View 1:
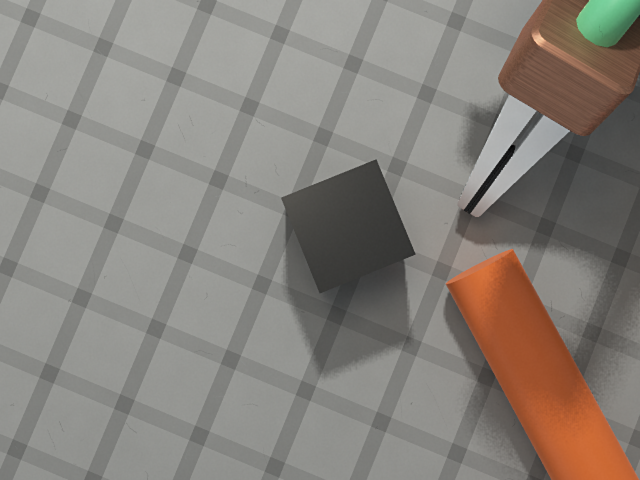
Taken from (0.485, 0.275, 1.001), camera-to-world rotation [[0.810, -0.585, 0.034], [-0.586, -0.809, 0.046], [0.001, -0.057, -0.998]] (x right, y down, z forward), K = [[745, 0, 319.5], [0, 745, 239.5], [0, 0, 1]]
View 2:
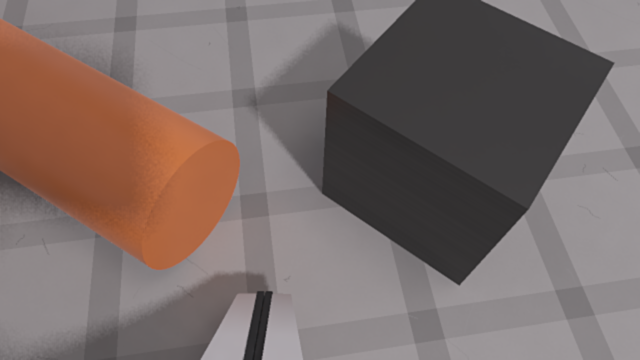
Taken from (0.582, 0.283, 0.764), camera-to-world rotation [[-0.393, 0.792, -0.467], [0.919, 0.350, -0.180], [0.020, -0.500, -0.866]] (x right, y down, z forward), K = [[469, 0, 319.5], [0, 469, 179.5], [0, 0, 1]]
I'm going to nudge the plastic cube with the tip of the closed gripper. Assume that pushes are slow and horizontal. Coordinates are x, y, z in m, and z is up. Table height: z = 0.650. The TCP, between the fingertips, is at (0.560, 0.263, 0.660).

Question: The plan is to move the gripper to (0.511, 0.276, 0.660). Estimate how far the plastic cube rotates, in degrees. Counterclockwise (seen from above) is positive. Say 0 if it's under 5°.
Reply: -17
